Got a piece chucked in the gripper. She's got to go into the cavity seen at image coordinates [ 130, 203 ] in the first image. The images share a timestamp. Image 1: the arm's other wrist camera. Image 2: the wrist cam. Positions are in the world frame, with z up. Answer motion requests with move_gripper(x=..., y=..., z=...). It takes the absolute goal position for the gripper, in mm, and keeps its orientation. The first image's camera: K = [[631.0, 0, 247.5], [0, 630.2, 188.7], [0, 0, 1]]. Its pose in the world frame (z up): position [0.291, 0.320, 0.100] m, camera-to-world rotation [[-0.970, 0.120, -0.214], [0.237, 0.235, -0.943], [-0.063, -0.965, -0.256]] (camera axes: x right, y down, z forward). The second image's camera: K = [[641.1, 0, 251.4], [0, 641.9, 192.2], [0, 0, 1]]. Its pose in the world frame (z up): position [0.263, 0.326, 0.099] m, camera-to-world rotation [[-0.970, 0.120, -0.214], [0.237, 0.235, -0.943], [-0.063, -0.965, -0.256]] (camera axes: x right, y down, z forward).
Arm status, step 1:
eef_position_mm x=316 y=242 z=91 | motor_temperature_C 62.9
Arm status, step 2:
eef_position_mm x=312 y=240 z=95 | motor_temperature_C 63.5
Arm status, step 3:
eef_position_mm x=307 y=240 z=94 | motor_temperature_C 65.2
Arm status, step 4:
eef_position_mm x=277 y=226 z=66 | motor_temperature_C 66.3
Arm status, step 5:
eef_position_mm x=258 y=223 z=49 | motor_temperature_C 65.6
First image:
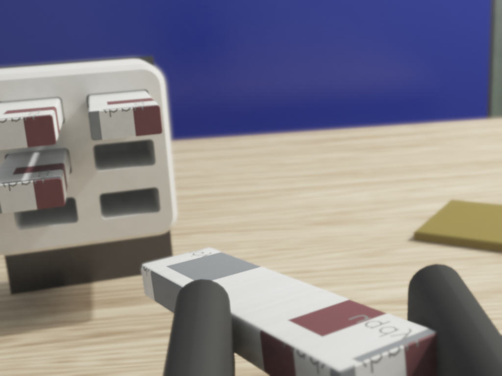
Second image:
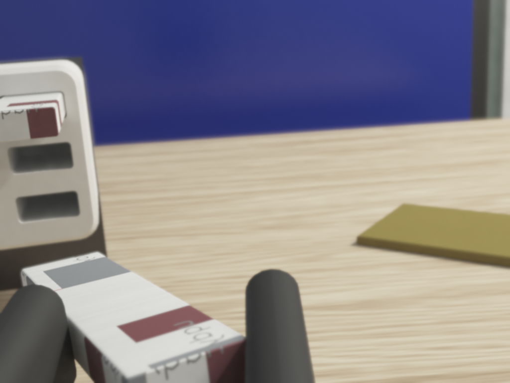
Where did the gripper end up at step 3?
x=307 y=240 z=94

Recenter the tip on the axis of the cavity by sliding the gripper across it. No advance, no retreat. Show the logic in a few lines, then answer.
Now at x=258 y=223 z=49
Move by x=8 y=0 z=0
x: 258 + 8 = 266
y: 223 + 0 = 223
z: 49 + 0 = 49
So: move_gripper(x=266, y=223, z=49)
